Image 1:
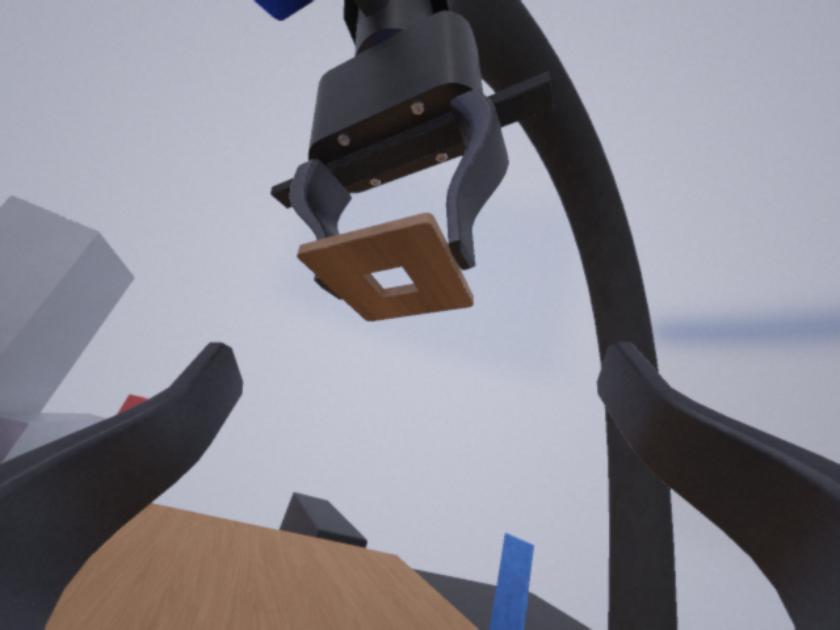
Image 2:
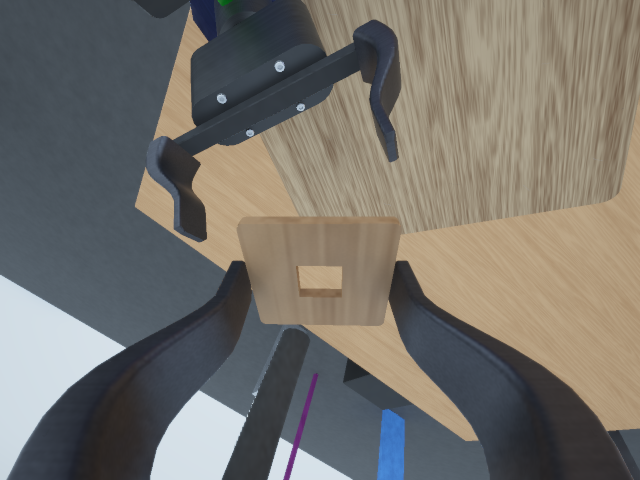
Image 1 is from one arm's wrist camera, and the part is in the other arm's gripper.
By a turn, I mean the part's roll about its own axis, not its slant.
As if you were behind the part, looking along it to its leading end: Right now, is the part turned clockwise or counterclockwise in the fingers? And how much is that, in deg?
1.7° counterclockwise

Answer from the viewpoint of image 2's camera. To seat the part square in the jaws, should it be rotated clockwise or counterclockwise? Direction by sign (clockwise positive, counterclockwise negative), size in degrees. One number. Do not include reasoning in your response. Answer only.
1.7
